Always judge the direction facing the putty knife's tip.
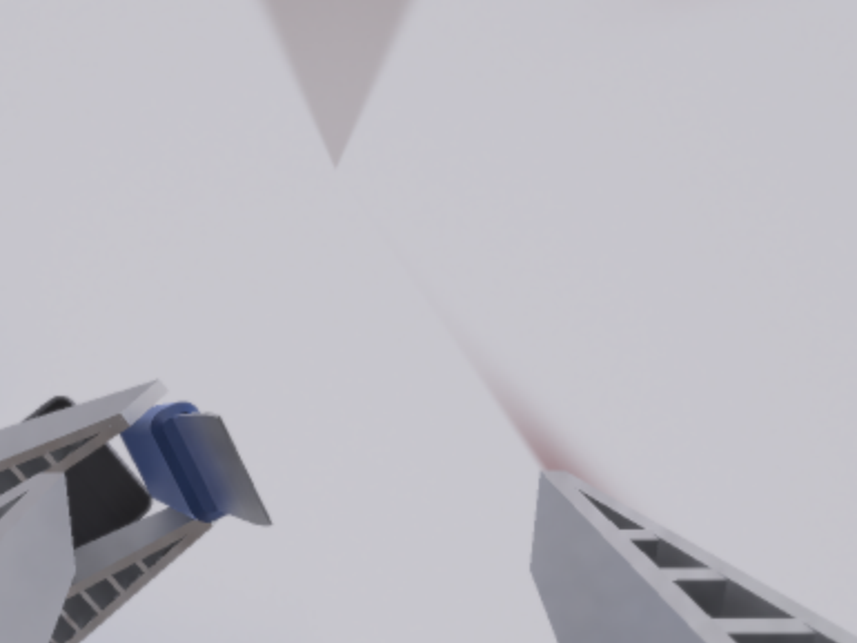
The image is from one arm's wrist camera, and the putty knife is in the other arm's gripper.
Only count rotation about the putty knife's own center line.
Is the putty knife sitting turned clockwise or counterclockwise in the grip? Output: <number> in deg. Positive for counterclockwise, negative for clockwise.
-13
